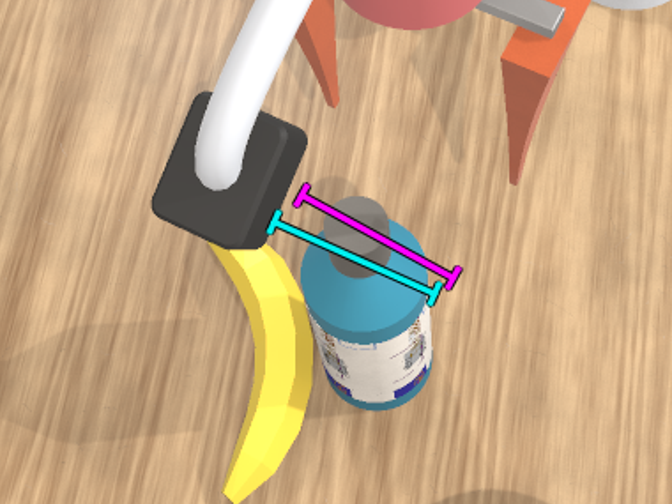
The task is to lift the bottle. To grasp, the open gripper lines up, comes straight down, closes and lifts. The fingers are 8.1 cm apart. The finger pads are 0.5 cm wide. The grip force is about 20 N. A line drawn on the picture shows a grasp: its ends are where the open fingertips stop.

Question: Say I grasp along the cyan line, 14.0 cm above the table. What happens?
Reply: It's held firmly, and lifts cleanly.
